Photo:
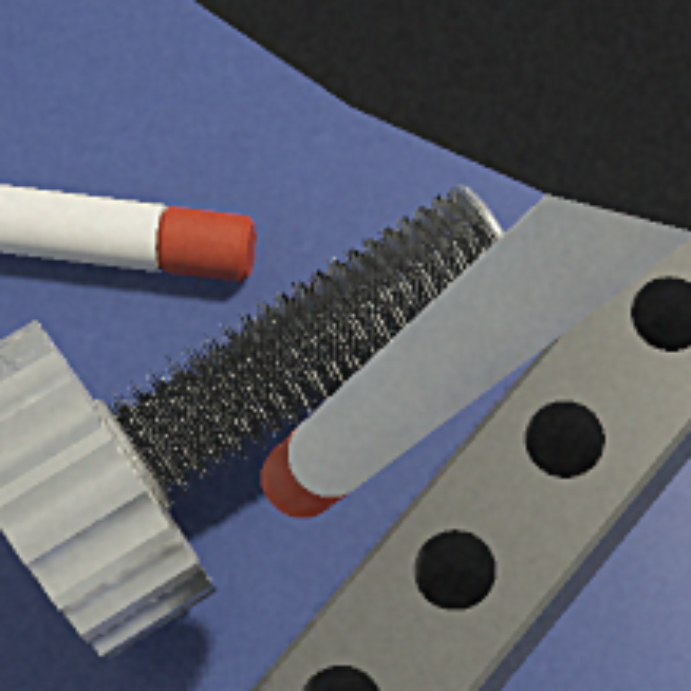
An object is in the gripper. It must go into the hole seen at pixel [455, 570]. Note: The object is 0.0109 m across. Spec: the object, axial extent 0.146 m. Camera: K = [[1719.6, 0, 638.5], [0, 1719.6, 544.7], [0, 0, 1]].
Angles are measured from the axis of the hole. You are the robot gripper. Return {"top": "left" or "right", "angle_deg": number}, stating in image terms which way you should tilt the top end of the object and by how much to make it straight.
{"top": "left", "angle_deg": 21}

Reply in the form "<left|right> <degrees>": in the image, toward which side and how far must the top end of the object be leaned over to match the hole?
left 21

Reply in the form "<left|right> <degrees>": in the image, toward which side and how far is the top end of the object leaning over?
right 21

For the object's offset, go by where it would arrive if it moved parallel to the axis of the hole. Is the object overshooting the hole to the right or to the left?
left

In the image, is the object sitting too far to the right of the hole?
No

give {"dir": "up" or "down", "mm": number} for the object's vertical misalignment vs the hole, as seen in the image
{"dir": "up", "mm": 11.8}

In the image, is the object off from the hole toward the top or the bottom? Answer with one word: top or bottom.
top
